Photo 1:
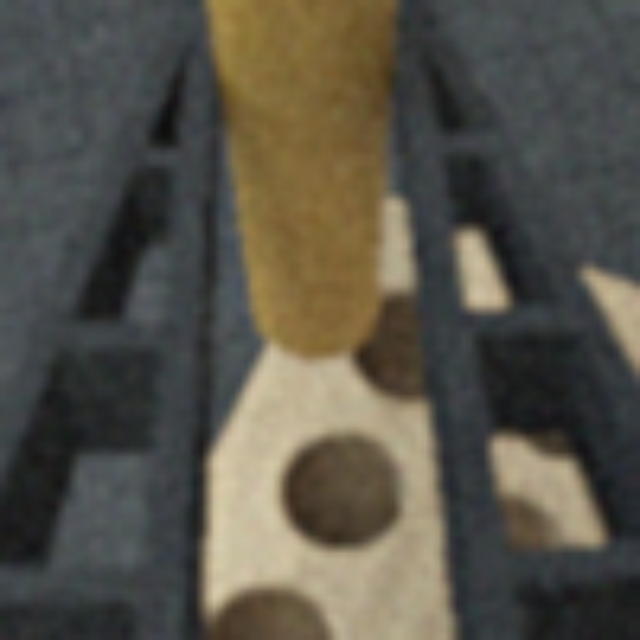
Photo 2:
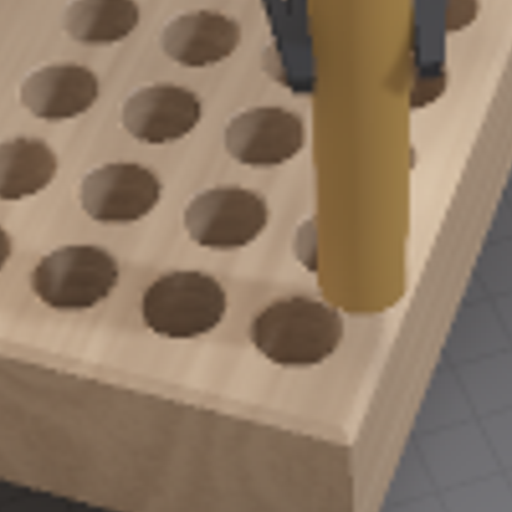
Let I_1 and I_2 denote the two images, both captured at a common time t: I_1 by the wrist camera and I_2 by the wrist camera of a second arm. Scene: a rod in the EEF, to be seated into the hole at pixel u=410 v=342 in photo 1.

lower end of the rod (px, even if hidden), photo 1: (316, 309)
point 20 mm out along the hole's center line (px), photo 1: (418, 258)
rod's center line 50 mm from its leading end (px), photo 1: (304, 51)
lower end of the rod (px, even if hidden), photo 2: (363, 290)
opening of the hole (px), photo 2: (296, 329)
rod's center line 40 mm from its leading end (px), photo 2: (360, 71)
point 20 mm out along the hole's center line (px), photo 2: (291, 238)
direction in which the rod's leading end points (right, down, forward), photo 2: [0.08, 0.56, 0.82]
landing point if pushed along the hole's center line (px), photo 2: (363, 325)
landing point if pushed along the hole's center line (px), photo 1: (317, 340)

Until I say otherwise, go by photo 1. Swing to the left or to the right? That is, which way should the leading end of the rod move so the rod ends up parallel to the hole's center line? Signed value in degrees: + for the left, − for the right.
0

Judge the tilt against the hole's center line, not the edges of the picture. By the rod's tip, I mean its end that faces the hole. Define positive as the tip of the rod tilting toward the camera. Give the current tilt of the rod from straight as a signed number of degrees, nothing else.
-3

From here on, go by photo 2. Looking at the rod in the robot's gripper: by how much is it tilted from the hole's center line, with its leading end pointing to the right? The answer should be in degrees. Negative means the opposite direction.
0

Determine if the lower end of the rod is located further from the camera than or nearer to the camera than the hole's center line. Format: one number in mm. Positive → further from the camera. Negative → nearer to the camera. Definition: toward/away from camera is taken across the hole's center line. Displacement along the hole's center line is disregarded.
0.3
